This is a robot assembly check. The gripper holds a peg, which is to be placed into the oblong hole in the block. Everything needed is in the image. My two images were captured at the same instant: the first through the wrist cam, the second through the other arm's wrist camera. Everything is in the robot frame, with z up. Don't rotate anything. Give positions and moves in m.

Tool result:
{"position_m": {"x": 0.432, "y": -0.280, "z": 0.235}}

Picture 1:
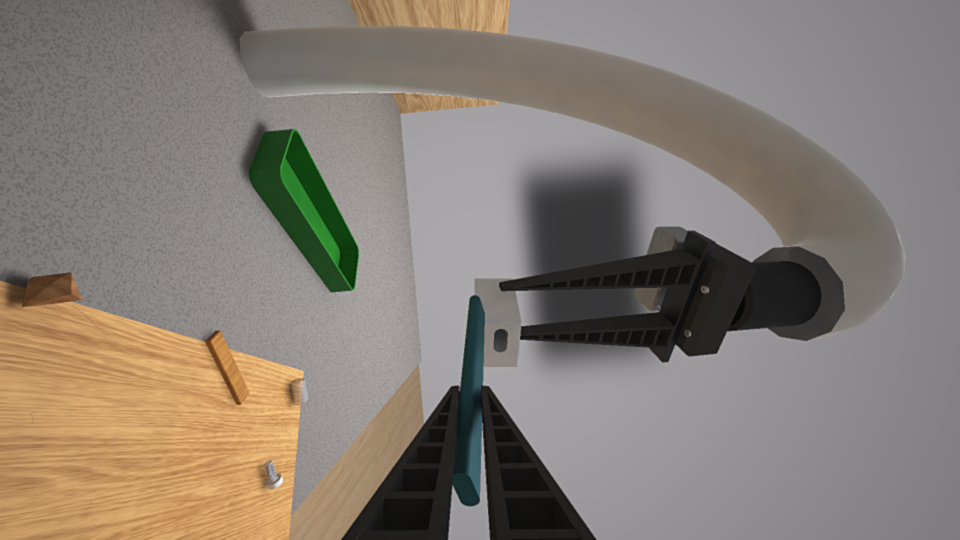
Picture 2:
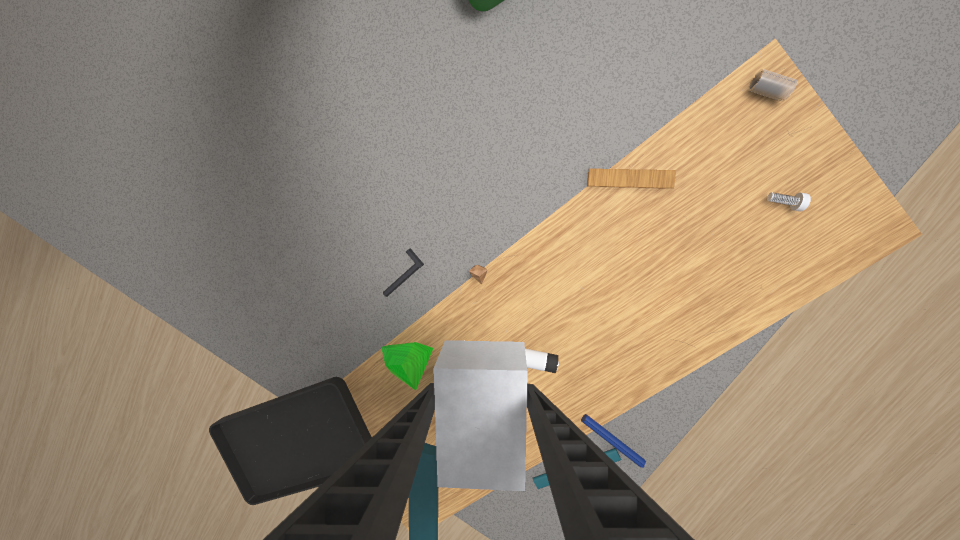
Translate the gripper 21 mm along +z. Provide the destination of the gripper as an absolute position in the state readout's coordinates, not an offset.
{"x": 0.432, "y": -0.280, "z": 0.256}
